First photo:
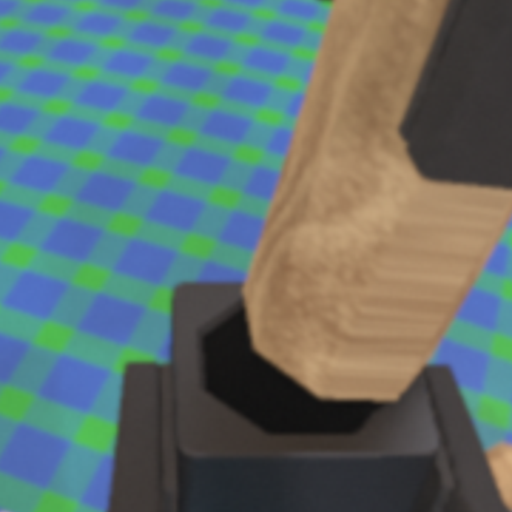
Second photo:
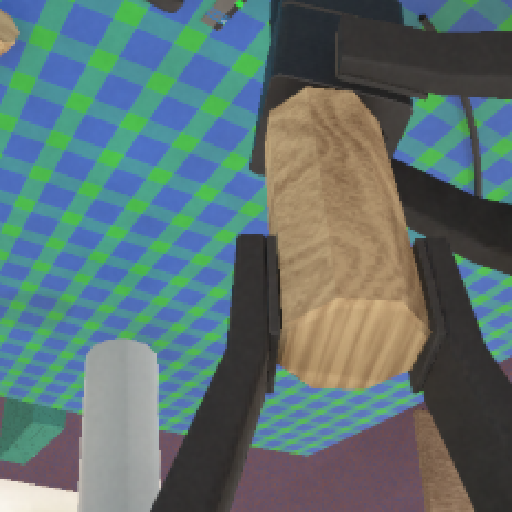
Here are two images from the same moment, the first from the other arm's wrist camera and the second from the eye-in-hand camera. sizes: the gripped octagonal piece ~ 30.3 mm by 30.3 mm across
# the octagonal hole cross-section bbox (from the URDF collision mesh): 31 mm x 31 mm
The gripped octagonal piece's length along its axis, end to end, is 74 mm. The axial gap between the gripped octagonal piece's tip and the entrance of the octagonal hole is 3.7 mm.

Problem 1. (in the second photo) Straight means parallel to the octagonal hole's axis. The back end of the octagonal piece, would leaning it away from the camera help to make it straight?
Yes
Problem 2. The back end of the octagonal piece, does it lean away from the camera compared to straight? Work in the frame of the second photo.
No
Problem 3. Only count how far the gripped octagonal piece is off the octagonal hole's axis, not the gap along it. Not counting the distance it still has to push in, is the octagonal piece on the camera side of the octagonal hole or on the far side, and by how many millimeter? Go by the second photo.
On the camera side, 6.7 mm.
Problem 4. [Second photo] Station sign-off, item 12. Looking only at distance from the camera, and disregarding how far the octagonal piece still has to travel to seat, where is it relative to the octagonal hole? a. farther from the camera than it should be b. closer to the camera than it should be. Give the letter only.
b
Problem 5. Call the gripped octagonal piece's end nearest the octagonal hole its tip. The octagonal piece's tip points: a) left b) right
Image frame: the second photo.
a
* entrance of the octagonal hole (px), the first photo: (298, 358)
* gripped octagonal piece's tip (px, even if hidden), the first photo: (336, 328)
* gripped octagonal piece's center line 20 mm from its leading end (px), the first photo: (376, 239)
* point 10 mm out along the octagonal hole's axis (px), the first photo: (306, 311)
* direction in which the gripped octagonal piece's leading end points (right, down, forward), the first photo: [-0.14, 0.58, 0.81]
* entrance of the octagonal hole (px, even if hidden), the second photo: (327, 141)
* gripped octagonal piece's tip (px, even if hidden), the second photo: (320, 132)
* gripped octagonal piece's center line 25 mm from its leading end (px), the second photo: (330, 191)
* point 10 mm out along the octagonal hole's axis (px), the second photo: (325, 165)
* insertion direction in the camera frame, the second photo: [0.15, -0.82, 0.55]
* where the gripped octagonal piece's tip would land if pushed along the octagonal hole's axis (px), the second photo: (321, 123)
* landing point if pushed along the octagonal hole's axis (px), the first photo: (332, 345)
